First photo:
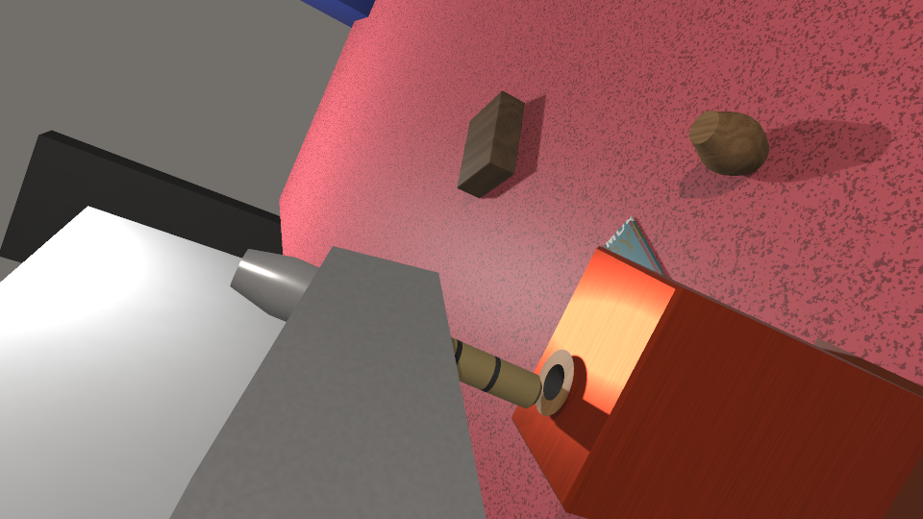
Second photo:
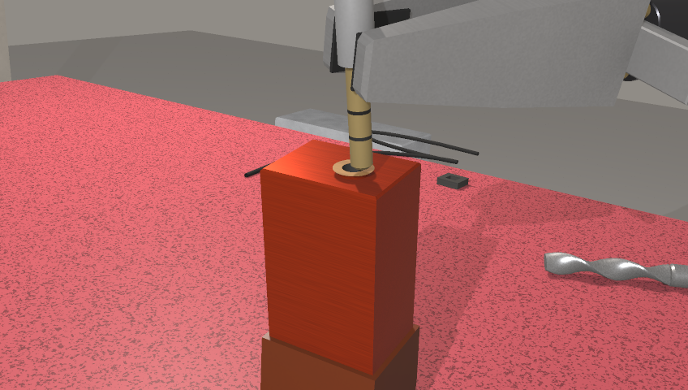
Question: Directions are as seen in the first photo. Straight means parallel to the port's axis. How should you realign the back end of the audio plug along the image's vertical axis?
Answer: Tilt it down
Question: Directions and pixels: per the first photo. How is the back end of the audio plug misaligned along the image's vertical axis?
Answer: Tilted up
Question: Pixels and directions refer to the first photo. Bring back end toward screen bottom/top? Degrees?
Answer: Toward screen bottom, 2.8°
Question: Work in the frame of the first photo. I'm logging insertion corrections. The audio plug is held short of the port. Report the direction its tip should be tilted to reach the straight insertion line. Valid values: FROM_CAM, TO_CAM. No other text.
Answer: FROM_CAM
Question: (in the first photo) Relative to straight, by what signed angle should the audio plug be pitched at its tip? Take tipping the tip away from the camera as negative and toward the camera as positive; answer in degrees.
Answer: -2.0°
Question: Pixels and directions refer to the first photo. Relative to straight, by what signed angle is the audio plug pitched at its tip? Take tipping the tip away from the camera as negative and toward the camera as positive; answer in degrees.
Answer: +2.0°
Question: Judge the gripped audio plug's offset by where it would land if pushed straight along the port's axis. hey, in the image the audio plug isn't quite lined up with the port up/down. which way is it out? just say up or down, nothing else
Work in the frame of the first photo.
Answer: down
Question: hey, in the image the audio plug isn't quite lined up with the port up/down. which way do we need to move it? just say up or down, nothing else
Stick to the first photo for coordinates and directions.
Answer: up
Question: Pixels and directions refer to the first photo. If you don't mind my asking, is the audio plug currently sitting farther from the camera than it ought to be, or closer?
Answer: farther
